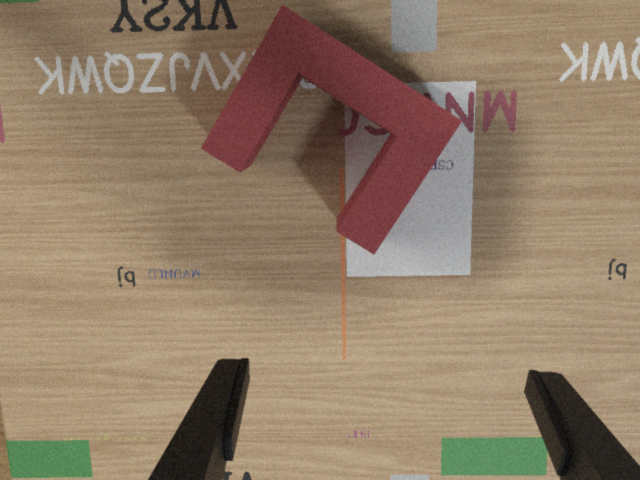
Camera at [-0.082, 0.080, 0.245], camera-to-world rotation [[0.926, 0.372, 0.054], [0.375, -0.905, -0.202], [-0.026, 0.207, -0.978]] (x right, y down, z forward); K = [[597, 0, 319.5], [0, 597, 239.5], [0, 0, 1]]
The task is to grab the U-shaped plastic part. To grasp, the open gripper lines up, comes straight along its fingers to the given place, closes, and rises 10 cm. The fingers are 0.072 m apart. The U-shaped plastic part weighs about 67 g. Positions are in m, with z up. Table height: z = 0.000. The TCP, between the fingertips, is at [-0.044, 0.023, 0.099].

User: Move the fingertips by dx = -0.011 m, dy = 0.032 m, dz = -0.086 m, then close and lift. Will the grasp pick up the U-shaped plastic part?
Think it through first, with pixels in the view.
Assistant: Open fingertips: [283, 195] and [468, 202]
Their height above the table: 0.014 m
Way in: clear.
The fingers overlap it by 0.017 m from their tips.
Width at the pads: 0.024 m
Once gripped, the pads press on it head-on.
Weight: about 67 g
Center of mass: [338, 121]
The pads can hold that.
Answer: Yes.

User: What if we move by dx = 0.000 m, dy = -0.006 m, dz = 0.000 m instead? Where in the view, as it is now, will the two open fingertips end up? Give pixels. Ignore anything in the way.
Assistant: [241, 389] and [514, 401]

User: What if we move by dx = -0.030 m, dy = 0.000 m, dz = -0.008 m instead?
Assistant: [151, 317] and [416, 327]

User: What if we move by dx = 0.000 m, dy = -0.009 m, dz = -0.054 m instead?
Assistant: [262, 325] and [467, 333]
